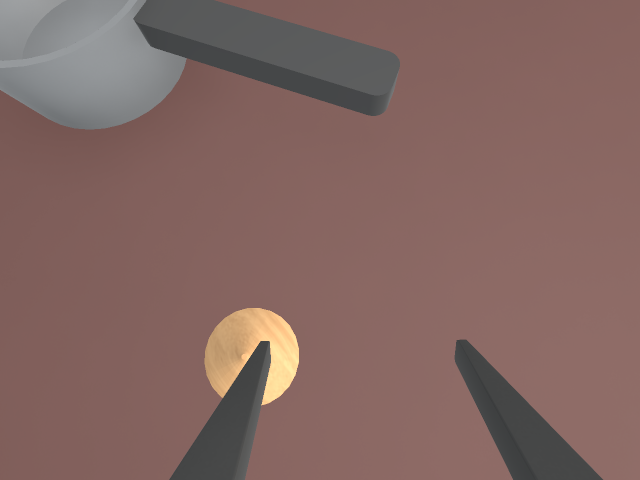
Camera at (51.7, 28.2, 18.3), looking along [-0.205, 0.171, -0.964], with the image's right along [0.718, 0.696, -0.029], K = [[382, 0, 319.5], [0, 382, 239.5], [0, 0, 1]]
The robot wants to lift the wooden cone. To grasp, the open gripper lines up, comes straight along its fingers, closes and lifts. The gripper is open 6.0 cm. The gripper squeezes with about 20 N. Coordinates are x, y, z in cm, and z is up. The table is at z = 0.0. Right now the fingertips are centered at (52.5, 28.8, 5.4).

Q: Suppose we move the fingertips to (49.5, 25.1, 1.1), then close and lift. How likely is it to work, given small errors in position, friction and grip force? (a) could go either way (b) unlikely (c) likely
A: b
